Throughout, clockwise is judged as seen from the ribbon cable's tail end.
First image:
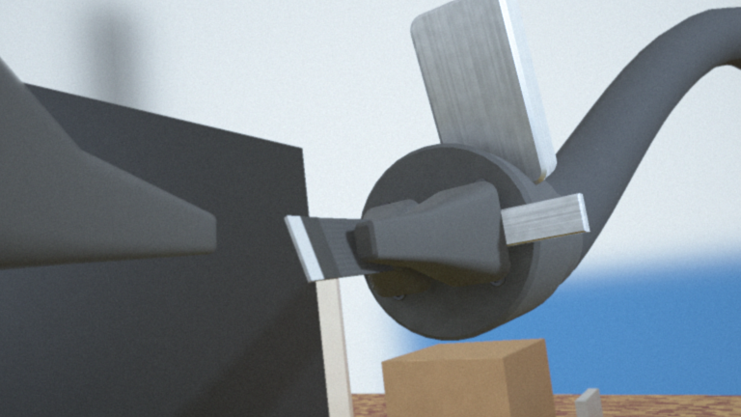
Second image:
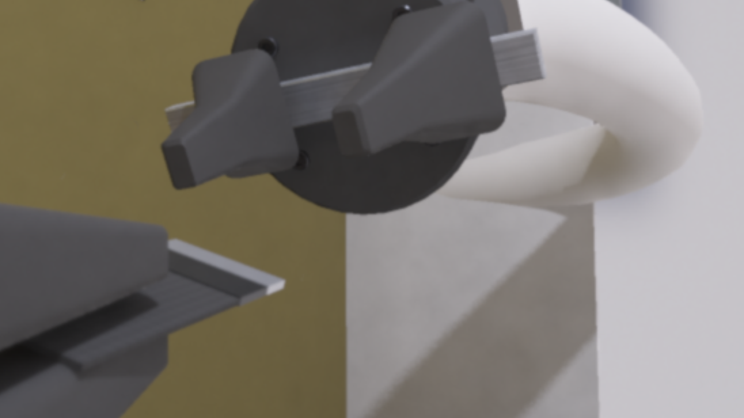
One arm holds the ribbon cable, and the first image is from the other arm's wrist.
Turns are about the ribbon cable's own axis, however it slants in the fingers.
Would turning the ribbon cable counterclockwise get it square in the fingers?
yes

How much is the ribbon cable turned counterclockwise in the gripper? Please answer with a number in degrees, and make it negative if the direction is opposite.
-16
